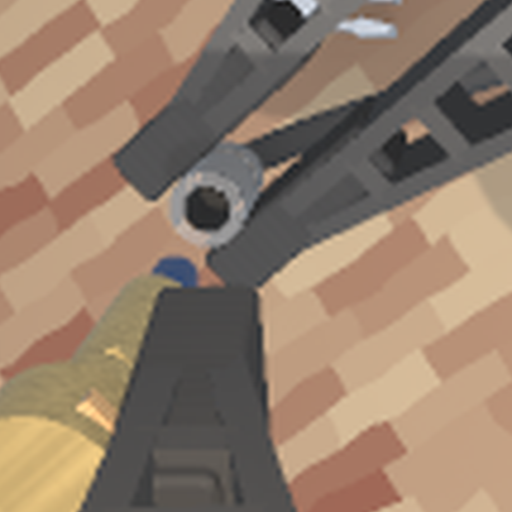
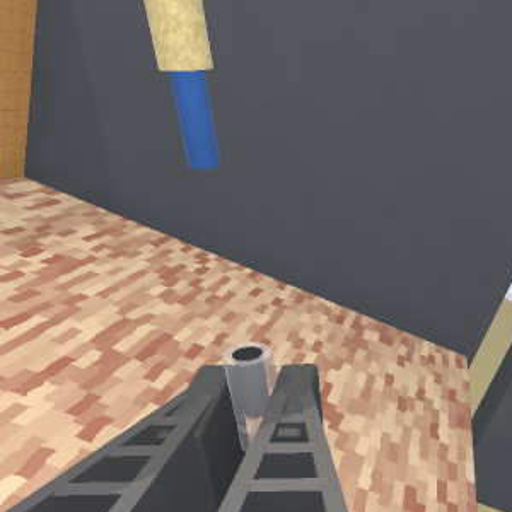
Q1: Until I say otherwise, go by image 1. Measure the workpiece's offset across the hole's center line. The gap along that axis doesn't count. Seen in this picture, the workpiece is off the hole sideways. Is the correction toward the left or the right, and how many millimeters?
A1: Toward the left, 1.7 mm

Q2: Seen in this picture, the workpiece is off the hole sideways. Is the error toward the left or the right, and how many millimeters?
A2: Toward the right, 1.7 mm

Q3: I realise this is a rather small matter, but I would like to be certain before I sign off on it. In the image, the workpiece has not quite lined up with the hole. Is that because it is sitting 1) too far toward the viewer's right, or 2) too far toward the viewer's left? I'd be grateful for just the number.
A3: 1
